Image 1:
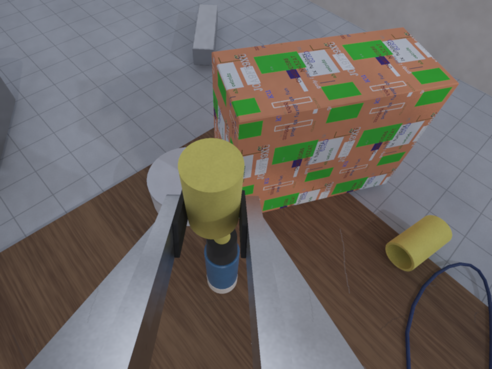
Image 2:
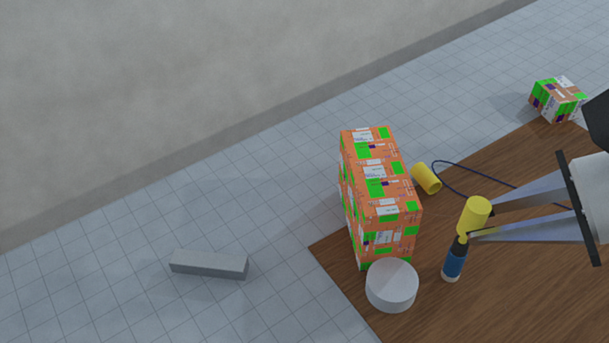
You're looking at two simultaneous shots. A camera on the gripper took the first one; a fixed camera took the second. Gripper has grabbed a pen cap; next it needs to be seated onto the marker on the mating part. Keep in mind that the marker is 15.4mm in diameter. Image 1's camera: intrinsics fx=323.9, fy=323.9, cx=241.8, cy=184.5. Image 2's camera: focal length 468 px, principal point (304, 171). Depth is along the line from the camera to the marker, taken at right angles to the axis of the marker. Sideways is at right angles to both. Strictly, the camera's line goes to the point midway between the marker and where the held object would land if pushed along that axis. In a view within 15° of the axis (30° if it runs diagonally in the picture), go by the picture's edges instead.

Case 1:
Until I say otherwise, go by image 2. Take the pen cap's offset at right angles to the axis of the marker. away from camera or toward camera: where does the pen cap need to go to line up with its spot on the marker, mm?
away from camera, 2.9 mm
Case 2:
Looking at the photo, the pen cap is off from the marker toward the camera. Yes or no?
Yes
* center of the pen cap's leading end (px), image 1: (213, 215)
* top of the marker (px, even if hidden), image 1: (221, 225)
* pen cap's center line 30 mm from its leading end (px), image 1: (211, 174)
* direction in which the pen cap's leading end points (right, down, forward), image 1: [-0.06, 0.52, 0.85]
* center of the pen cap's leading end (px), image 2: (467, 230)
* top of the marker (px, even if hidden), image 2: (465, 233)
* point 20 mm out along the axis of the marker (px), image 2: (470, 220)
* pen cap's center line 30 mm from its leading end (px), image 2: (477, 209)
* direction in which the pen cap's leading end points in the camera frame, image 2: [-0.01, 0.69, 0.72]
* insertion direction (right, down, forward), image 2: [0.03, 0.69, 0.72]
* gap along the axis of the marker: 8.7 mm
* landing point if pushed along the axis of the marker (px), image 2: (465, 236)
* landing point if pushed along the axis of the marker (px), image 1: (214, 225)
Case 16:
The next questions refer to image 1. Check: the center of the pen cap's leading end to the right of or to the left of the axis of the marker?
left
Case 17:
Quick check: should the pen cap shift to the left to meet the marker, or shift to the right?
It should shift to the right.
